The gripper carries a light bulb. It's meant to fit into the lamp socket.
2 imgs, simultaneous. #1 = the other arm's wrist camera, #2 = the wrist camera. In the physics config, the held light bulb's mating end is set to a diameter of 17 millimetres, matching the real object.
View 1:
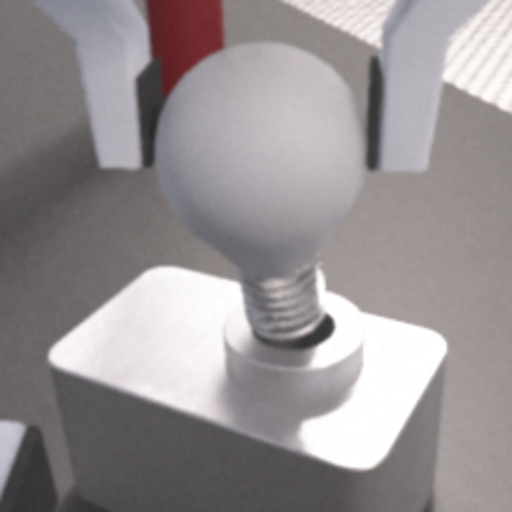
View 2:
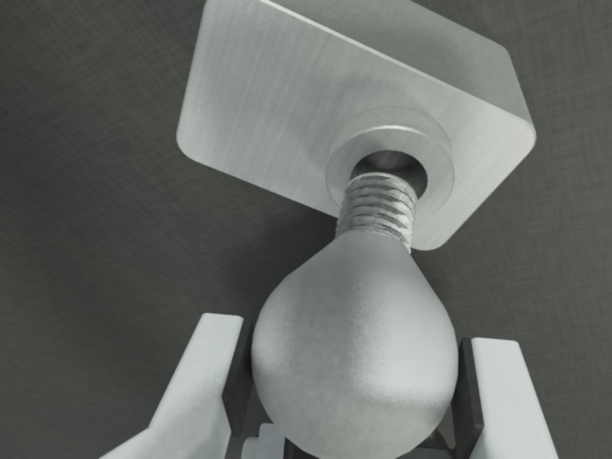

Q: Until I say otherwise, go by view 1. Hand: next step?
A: Swing the light bulb's tail end 5° to the right and 9° further from the camera, pivoting on its leading end. Move the light bulb 1.6 mm to the right and 1.0 mm further from the camera. Then slide it straight in.
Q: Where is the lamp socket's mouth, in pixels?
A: (293, 325)
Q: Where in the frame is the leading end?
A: (285, 313)
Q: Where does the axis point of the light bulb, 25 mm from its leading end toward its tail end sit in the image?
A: (270, 215)
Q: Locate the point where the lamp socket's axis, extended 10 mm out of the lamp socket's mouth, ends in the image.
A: (292, 284)
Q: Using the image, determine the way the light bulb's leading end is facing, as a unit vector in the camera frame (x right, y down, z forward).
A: [0.17, 0.76, 0.63]
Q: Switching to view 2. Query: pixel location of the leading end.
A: (380, 195)
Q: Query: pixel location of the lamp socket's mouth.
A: (388, 181)
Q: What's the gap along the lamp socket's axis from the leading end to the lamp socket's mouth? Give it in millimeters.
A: 3.8 mm
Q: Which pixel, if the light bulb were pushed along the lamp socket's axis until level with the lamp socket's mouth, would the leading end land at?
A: (381, 185)
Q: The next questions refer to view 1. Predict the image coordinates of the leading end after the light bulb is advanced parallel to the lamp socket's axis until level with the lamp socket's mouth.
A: (285, 328)
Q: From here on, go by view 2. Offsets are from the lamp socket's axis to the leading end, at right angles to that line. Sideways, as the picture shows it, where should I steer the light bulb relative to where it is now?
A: Further right
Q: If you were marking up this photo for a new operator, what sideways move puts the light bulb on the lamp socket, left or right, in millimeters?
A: Right, 1.6 mm
